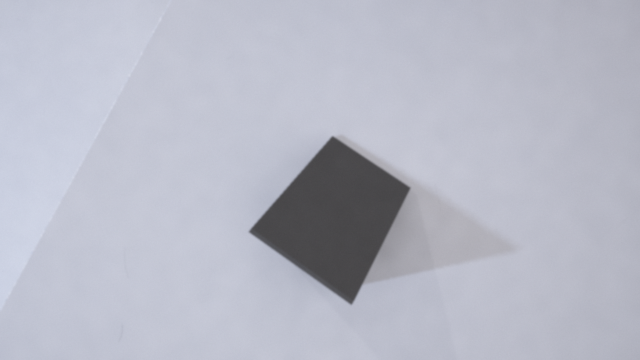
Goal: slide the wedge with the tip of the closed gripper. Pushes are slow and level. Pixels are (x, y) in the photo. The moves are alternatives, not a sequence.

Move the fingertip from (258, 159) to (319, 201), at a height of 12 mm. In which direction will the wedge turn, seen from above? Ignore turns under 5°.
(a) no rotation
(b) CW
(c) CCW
b

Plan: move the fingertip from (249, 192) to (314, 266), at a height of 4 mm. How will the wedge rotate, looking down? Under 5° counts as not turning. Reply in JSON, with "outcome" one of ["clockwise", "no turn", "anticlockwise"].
{"outcome": "anticlockwise"}

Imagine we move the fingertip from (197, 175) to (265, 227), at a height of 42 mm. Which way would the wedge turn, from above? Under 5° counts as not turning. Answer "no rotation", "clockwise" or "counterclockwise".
counterclockwise
